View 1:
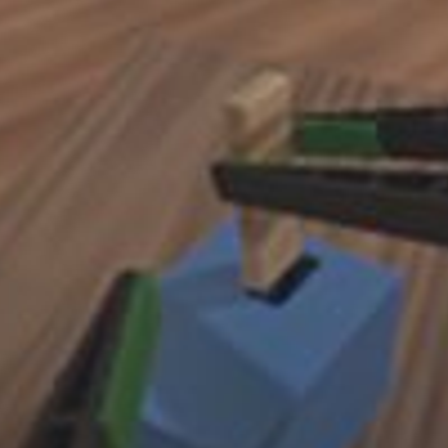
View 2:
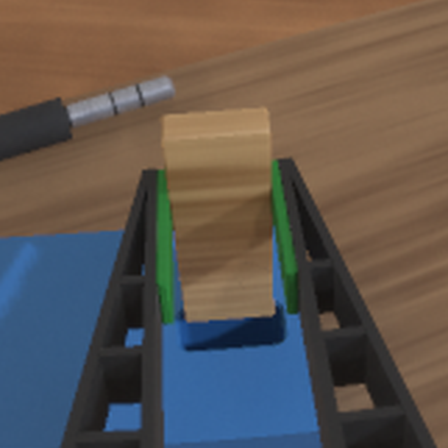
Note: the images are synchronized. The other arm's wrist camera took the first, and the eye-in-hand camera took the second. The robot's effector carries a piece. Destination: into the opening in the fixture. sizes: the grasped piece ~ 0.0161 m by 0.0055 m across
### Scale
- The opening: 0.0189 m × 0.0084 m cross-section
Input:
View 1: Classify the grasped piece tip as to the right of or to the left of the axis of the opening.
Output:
left

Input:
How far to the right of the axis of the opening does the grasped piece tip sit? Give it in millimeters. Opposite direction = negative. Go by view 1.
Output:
-3.1

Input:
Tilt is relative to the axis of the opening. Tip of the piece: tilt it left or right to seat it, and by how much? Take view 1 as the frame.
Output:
Left by 5.6°

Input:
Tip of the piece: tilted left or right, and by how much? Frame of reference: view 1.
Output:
Right by 5.6°

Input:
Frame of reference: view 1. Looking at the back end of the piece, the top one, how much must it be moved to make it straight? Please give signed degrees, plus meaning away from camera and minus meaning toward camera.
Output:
-3.8°

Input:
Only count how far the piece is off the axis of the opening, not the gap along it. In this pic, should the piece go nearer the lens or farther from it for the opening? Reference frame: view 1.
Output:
Nearer

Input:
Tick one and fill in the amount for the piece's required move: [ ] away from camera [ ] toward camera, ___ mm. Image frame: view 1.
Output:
Toward camera, 1.7 mm
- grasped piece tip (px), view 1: [272, 270]
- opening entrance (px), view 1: [285, 277]
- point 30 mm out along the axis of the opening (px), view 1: [290, 171]
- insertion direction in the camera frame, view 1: [-0.11, 0.83, 0.55]
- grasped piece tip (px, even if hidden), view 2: [228, 308]
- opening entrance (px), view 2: [231, 326]
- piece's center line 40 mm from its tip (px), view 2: [217, 157]
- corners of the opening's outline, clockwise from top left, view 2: [178, 310], [280, 302], [285, 341], [180, 350]
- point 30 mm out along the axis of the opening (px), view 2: [223, 238]
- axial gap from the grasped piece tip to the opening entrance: 0.5 mm
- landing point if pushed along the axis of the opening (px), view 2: [229, 309]
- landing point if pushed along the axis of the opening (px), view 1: [272, 272]

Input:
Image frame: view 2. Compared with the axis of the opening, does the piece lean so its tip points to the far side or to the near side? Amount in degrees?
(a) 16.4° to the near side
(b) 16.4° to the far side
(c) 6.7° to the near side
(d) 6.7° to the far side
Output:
c

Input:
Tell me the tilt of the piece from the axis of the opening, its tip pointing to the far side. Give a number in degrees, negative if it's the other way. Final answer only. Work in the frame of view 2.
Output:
-6.7
